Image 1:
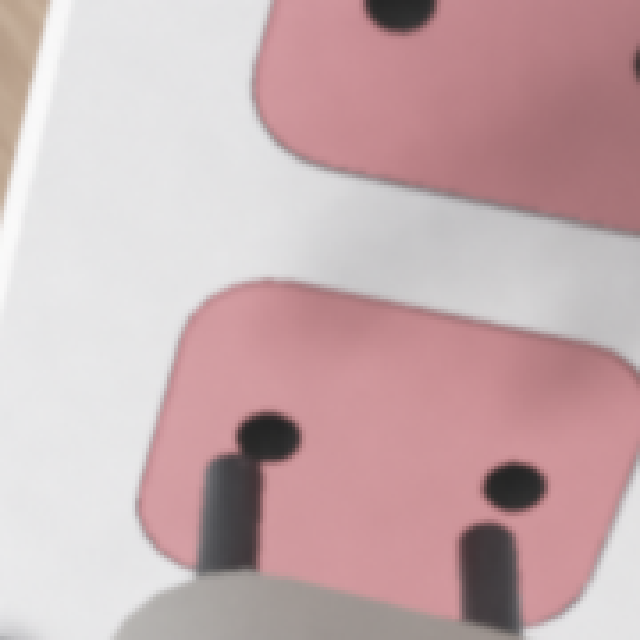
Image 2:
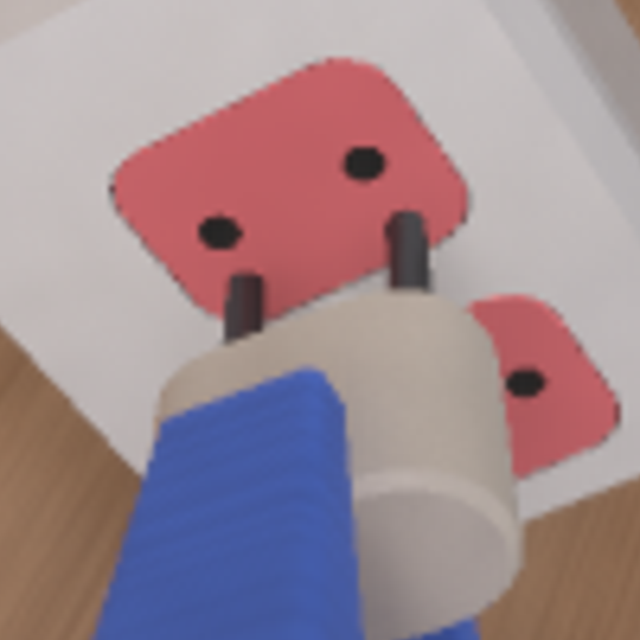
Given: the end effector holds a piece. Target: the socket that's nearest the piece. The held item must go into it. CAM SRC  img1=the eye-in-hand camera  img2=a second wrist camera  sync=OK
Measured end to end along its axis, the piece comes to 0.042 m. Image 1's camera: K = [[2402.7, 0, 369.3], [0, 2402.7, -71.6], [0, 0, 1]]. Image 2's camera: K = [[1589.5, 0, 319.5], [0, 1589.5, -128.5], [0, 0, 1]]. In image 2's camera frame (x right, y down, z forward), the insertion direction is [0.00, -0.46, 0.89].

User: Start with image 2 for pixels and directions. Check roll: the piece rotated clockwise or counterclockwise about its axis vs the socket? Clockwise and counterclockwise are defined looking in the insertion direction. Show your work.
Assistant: Across its tip, its midline runs from x=229, y=289 to x=423, y=215
Matched to the socket, that would run from x=234, y=295 to x=419, y=209
So it's rolled about 5° clockwise
Answer: Clockwise

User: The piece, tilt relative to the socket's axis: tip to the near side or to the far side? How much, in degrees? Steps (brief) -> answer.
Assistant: If it were straight, the piece would be seen about 41° from end-on
It's seen about 41° from end-on
Its tail end leans 41 - 41 = 0°
Answer: 0°

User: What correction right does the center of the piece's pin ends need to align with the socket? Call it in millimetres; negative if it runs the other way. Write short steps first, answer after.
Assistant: Tip at x=325, y=253, socket at x=290, y=199
Gap along the axis ≈ 8.3 mm
Pushed straight in, it lands at x=324, y=202
Its miss has a component of 34.1 px right
Scale that way ≈ 8.93 px/mm
Offset = 34.1 / 8.93 = 3.8 mm
Answer: -3.8

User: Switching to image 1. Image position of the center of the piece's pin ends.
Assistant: x=361, y=505

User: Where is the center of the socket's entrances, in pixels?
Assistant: x=392, y=462

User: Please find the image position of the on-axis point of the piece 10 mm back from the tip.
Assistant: x=361, y=606

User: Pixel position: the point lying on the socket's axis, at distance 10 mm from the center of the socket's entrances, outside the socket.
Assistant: x=393, y=555

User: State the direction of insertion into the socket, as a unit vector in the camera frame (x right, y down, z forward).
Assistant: [0.00, -0.46, 0.89]

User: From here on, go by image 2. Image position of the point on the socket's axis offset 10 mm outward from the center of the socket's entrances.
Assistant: x=289, y=259

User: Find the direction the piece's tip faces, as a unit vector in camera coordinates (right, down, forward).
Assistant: [0.00, -0.46, 0.89]

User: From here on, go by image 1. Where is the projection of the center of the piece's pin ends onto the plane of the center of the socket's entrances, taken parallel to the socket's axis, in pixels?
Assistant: x=361, y=429
